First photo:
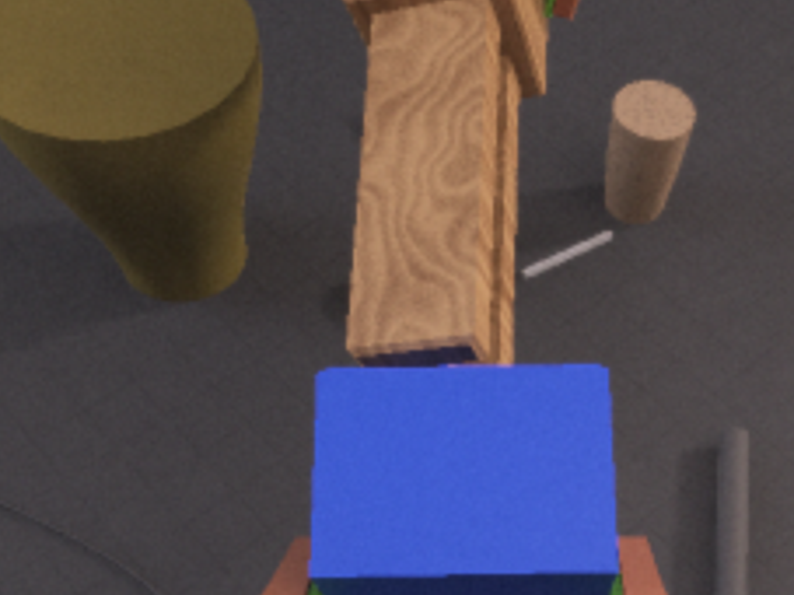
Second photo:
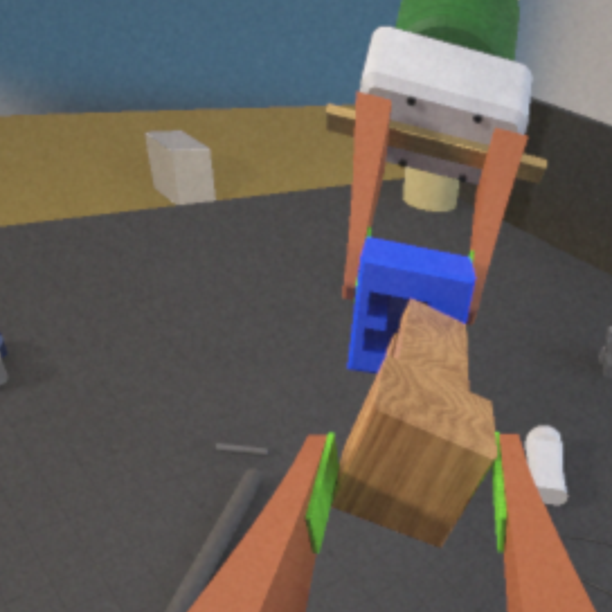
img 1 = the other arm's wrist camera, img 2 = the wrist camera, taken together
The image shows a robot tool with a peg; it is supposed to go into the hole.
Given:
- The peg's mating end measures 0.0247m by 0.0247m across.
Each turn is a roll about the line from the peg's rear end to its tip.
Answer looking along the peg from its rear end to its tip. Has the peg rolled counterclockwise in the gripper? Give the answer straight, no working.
No
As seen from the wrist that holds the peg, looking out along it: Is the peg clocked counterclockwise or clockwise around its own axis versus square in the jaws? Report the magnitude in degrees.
27° clockwise
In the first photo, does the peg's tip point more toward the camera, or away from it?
Toward
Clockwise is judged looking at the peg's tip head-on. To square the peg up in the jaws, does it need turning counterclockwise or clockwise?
Clockwise
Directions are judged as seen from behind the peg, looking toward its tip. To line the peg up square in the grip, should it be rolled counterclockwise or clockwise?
Counterclockwise
